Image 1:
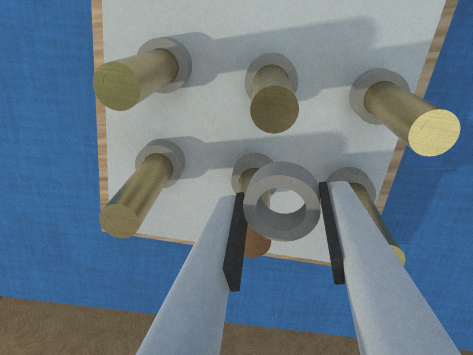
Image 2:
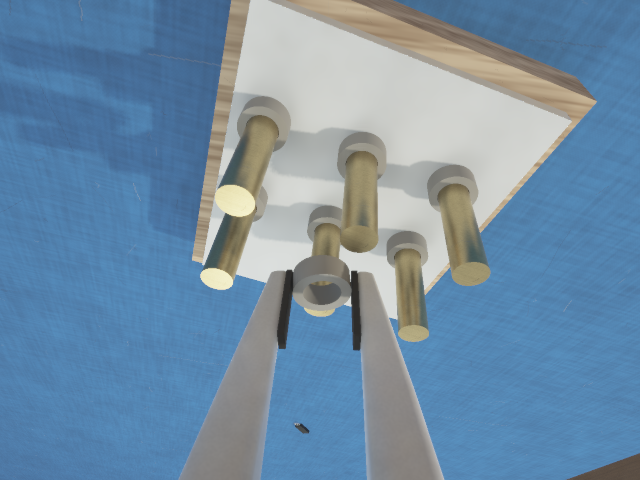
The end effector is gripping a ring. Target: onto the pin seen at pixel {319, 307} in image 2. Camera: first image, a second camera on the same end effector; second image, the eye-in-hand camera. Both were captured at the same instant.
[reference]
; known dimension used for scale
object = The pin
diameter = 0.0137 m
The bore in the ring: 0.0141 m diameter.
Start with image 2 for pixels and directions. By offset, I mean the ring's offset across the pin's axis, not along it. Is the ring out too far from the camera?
No
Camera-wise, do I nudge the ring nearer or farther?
farther
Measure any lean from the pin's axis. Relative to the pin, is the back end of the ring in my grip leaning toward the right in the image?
Yes
